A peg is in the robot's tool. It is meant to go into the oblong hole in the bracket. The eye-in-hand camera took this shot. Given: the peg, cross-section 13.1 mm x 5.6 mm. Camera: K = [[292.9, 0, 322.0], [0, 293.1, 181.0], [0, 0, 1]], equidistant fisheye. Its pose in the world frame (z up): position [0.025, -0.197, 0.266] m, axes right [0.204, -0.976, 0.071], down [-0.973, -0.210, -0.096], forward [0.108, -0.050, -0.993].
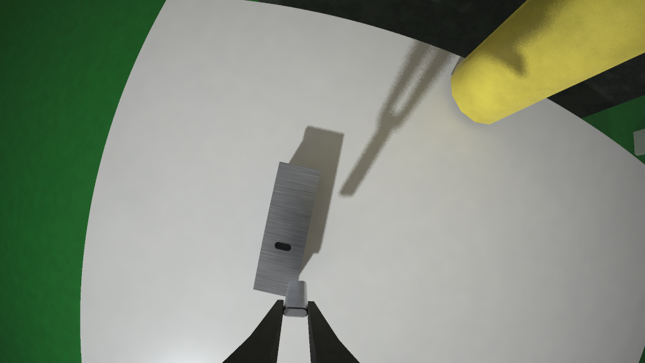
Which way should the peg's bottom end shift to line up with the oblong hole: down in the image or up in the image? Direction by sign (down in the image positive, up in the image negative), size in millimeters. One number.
-24
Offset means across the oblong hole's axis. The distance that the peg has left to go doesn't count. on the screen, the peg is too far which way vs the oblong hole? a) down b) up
a
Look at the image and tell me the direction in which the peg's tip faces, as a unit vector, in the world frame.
[0.00, -0.01, -1.00]
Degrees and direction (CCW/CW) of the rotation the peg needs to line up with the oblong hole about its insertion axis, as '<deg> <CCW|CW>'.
9 CW
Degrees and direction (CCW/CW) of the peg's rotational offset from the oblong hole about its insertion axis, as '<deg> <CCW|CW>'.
9 CCW
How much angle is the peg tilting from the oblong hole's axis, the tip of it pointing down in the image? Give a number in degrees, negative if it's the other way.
0
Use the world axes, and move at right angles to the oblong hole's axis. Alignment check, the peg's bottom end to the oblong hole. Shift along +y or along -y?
+y
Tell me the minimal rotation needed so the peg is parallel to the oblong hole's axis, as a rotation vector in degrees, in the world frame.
[1, 0, 0]
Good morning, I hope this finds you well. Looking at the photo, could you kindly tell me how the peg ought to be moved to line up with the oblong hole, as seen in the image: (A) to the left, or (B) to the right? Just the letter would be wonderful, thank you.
A
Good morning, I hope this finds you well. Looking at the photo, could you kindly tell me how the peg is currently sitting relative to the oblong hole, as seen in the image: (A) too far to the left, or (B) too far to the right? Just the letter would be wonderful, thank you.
B
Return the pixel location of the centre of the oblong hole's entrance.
x=282, y=246
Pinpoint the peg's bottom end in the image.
x=297, y=284
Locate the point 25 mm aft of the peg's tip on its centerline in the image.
x=296, y=293
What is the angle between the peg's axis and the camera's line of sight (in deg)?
14
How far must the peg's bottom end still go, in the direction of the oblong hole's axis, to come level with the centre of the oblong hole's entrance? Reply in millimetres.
Hard to tell when looking along the axis: roughly 18 to 43 mm. A look from the side would settle it.
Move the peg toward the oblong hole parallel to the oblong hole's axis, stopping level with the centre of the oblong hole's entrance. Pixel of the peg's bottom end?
x=298, y=275
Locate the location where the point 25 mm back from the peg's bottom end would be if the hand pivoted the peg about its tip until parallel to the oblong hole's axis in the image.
x=297, y=293
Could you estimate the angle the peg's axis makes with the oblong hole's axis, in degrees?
1
